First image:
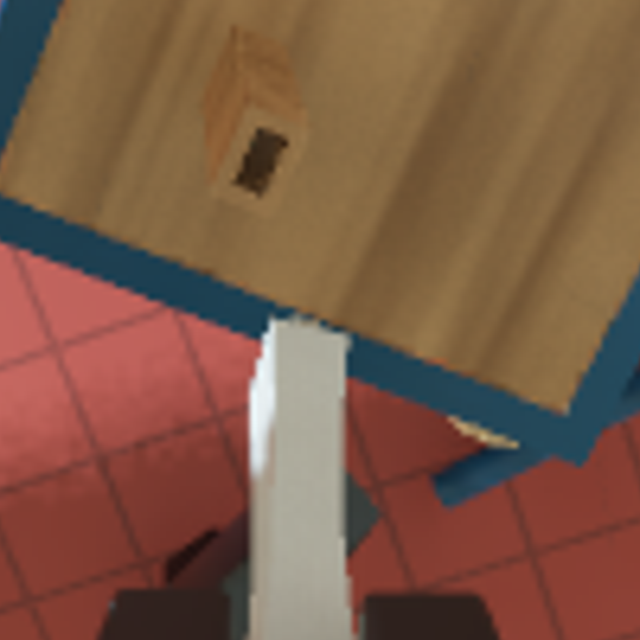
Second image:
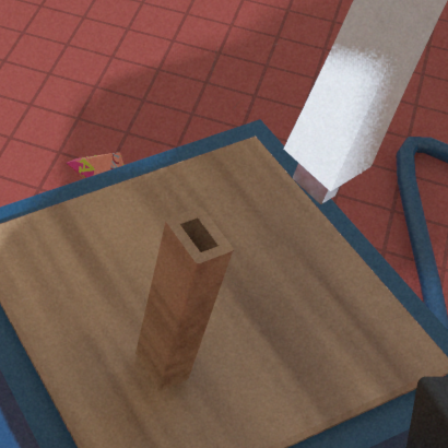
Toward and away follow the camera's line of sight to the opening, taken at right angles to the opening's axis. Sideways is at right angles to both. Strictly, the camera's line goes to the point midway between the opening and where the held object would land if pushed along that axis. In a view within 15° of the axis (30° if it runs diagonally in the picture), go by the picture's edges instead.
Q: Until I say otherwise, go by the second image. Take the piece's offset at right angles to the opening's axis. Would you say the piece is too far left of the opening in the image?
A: No

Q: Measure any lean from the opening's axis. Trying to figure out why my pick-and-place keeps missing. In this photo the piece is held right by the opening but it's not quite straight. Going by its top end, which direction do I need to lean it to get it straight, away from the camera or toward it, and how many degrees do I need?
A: Away from the camera, 4.2°

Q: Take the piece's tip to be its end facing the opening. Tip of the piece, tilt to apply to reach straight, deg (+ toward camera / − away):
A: 4.2°

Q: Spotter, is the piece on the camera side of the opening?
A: Yes

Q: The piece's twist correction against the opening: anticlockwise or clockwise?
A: The twist correction is clockwise.

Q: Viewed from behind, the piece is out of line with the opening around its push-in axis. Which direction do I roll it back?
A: Clockwise

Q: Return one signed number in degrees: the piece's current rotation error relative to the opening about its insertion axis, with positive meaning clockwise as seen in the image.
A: -9.4
